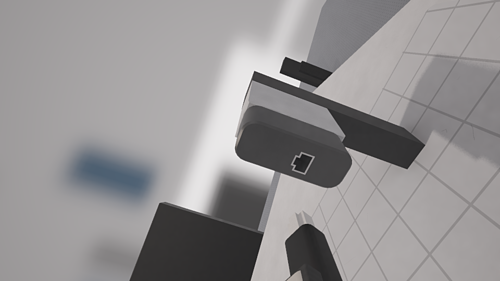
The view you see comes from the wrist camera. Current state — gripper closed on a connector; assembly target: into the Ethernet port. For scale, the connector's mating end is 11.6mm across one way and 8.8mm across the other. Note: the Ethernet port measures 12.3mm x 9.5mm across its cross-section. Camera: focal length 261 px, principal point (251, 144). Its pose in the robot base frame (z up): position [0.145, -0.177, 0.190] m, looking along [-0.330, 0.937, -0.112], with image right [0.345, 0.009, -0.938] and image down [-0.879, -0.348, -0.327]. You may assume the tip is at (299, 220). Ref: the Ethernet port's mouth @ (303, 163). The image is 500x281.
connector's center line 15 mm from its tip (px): (304, 239)
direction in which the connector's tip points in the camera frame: [0.00, -0.34, 0.94]
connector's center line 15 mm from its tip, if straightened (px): (303, 242)
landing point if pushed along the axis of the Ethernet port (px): (293, 182)
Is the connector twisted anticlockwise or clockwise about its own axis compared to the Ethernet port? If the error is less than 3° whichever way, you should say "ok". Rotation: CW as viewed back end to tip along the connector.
clockwise
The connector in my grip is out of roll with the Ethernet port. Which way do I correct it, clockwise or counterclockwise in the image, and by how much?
Counterclockwise, by 19°.
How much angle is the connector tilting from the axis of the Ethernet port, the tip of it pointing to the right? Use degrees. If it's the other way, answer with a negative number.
-4
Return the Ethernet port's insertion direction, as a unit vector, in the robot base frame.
[0.10, 0.99, 0.00]
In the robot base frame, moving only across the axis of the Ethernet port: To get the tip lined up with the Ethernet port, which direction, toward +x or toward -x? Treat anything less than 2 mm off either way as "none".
+x
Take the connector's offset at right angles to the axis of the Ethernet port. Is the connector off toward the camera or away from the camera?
away from the camera
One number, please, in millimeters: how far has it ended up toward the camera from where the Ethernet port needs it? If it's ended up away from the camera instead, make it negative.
-12.7 mm
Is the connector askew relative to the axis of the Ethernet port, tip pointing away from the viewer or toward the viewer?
away
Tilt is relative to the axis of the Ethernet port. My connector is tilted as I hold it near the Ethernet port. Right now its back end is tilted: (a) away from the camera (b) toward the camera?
b
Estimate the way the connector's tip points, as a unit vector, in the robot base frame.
[-0.02, 1.00, 0.00]
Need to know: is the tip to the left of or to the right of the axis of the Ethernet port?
left
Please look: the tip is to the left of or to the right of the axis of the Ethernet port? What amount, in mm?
8.8 mm left
